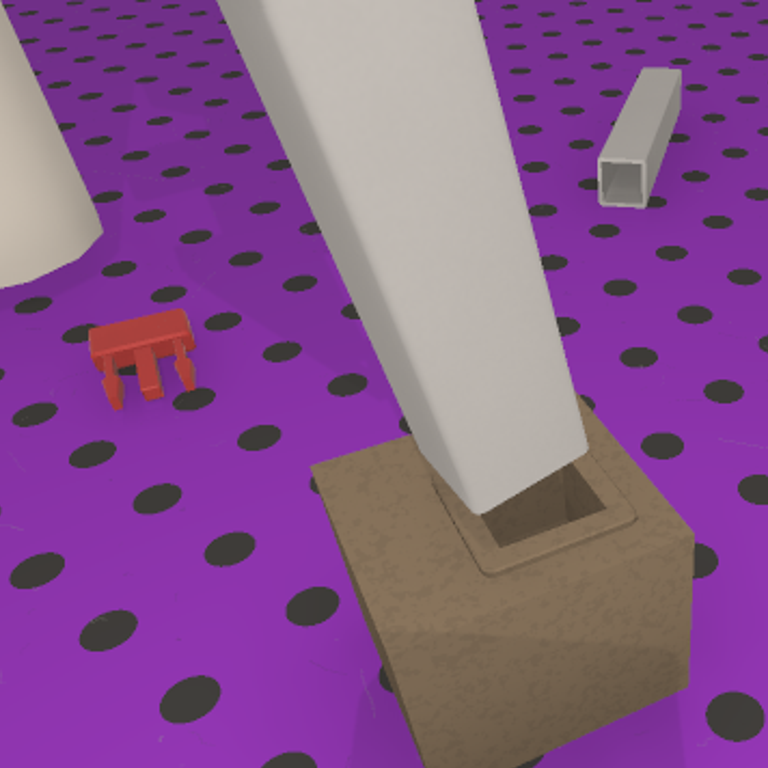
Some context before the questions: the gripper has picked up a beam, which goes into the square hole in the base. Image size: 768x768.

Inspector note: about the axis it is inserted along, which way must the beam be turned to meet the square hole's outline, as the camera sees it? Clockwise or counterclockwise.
clockwise

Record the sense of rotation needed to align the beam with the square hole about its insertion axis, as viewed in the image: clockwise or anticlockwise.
clockwise

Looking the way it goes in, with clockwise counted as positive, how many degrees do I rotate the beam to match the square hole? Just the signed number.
+7

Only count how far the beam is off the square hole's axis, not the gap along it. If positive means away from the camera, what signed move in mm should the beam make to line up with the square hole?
+18.3 mm

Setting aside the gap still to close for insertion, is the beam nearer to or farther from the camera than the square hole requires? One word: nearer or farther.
nearer

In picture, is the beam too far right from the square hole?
No

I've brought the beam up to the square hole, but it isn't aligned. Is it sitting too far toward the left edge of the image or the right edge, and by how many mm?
The left edge, 3.7 mm

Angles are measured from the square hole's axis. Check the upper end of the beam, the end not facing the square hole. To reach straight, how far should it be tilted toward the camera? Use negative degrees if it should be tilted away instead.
-3°

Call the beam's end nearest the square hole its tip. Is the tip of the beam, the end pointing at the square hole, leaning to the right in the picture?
Yes
